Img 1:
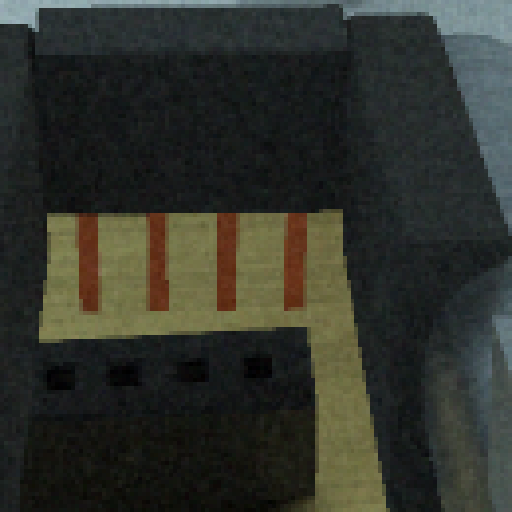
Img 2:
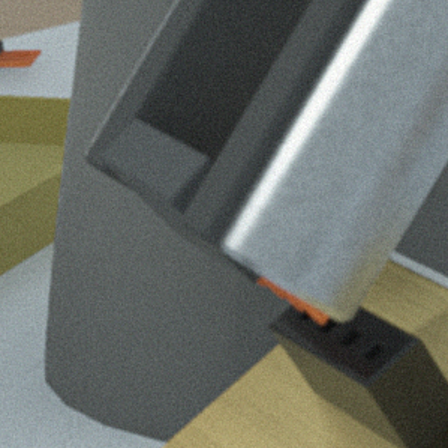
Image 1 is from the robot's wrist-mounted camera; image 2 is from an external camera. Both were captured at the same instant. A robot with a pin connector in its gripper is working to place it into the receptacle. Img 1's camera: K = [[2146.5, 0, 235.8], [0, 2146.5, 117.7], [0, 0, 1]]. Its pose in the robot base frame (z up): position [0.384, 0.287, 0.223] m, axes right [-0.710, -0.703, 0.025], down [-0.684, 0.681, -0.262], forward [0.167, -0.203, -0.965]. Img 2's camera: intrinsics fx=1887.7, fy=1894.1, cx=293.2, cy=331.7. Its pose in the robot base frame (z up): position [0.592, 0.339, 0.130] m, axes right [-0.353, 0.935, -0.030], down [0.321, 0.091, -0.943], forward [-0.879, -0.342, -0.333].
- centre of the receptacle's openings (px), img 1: (159, 371)
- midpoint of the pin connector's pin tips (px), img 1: (192, 305)
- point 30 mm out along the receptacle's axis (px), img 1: (144, 80)
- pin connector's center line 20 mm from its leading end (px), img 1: (191, 80)
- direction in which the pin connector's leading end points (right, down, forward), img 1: [-0.01, 0.83, 0.55]
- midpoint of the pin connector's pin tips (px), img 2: (294, 298)
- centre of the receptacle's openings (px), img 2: (339, 330)
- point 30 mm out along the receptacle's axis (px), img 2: (203, 126)
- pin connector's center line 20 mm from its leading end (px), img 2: (178, 184)
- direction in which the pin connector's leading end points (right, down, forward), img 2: [0.62, 0.60, 0.51]
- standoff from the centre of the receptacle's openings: 5.5 mm
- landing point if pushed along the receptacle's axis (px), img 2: (317, 333)
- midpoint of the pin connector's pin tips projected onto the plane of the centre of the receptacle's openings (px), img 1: (194, 352)
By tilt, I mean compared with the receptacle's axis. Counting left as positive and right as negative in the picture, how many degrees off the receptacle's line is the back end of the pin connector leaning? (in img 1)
-2°
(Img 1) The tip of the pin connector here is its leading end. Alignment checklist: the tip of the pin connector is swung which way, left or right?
left
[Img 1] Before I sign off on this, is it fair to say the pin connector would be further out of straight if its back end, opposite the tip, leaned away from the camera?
Yes
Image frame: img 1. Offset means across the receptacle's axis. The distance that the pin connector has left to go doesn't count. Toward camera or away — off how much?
1.7 mm away from the camera.
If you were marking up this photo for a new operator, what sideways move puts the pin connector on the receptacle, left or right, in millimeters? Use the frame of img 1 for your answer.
Left, 2.7 mm
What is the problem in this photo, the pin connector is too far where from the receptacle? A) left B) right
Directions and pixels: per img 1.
B
